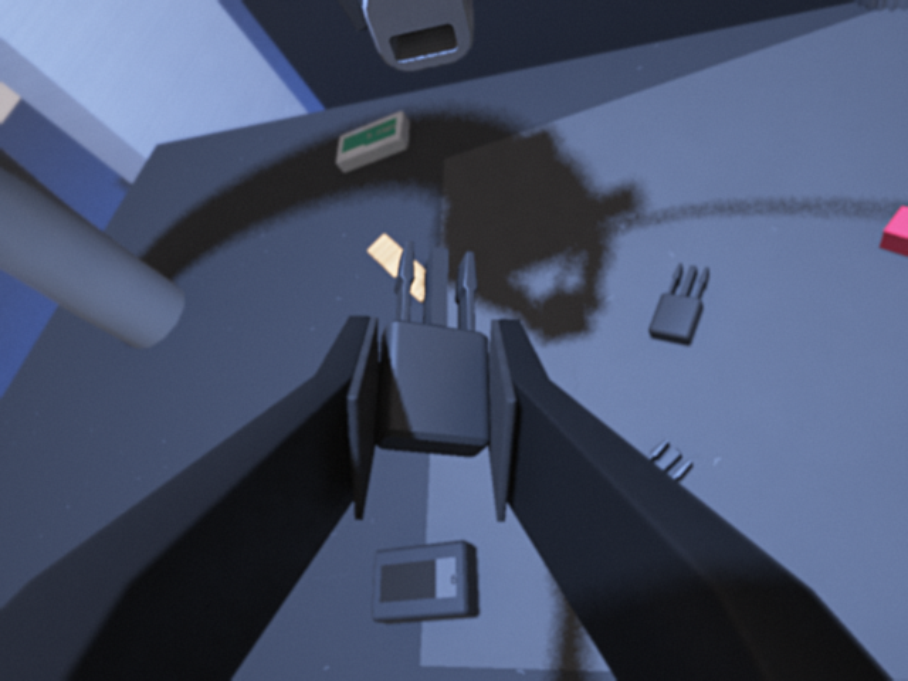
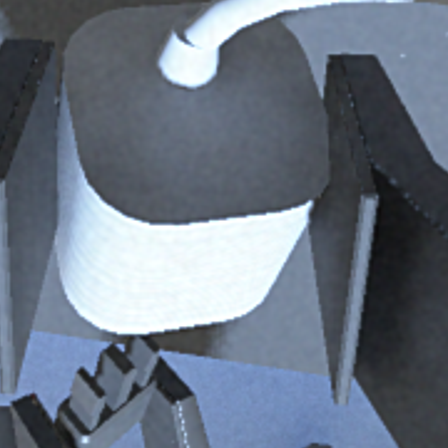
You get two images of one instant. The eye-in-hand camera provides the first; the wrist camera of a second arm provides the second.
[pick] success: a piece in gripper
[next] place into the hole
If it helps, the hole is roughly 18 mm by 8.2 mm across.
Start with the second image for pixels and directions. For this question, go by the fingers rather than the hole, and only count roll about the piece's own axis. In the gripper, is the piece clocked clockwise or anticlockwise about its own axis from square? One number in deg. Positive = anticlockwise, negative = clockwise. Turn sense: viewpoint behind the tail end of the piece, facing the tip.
-15
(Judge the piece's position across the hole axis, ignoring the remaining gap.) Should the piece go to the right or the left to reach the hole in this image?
The left
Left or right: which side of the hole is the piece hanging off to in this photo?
right
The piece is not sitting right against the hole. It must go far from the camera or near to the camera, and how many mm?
Near to the camera, by 4.1 mm.
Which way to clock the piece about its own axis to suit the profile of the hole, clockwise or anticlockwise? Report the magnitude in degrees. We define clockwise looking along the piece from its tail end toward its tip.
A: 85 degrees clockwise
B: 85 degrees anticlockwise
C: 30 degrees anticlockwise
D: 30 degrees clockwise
C
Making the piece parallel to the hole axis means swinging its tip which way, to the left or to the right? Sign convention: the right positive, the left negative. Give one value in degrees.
0
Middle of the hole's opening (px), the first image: x=423, y=43
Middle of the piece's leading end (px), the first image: x=436, y=255
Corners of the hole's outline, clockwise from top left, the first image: x=387, y=37, x=452, y=22, x=459, y=50, x=396, y=63
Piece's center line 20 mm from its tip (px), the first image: x=434, y=337
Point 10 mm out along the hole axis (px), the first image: x=422, y=68
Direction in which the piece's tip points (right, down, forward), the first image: [0.01, -0.88, 0.48]
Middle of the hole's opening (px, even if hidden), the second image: x=150, y=193
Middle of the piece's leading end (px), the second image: x=119, y=359
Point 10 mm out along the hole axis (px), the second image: x=140, y=229
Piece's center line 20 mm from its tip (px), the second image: x=108, y=394
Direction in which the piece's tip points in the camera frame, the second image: [0.20, -0.56, -0.80]
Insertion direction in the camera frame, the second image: [0.20, -0.56, -0.80]
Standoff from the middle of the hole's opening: 69.3 mm
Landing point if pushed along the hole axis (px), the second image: x=177, y=173
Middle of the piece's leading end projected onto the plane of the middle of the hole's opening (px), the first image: x=440, y=48
